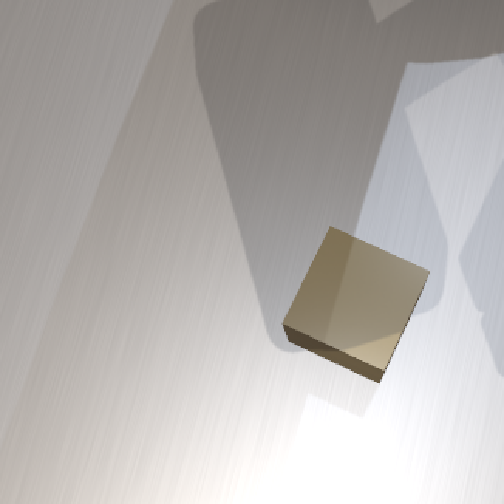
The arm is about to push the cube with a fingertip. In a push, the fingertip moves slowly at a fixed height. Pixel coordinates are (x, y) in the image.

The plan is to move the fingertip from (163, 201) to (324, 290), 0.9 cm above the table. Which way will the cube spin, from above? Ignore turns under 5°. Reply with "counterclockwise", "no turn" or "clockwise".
no turn

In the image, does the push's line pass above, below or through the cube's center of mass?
Through it

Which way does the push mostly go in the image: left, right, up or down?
right
